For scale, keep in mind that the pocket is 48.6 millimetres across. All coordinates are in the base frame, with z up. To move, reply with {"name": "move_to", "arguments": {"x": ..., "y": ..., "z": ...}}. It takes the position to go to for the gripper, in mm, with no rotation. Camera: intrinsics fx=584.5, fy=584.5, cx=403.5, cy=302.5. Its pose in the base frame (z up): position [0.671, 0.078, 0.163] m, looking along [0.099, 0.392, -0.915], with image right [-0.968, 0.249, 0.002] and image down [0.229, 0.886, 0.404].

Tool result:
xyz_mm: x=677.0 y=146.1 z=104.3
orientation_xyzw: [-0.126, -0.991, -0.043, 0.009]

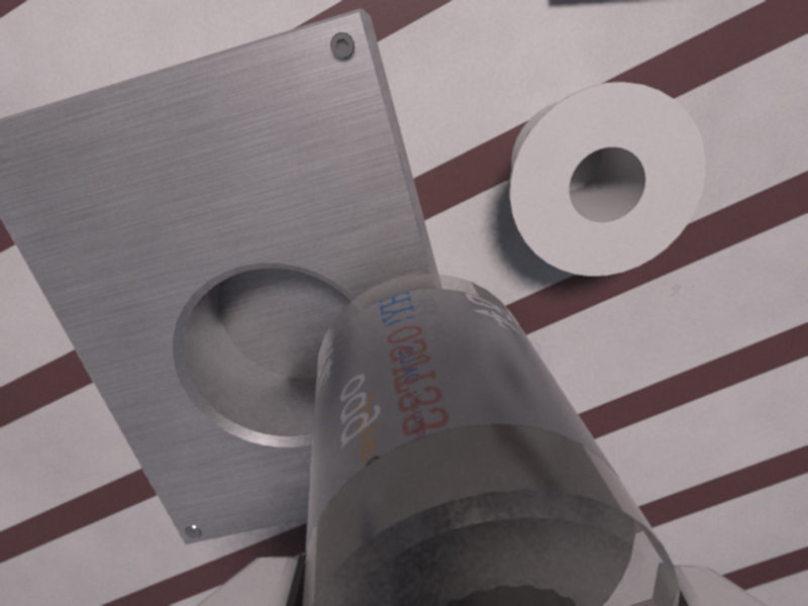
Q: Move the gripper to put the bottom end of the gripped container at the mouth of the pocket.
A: {"name": "move_to", "arguments": {"x": 712.5, "y": 142.0, "z": 93.1}}
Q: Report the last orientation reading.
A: [-0.126, -0.991, -0.043, 0.009]
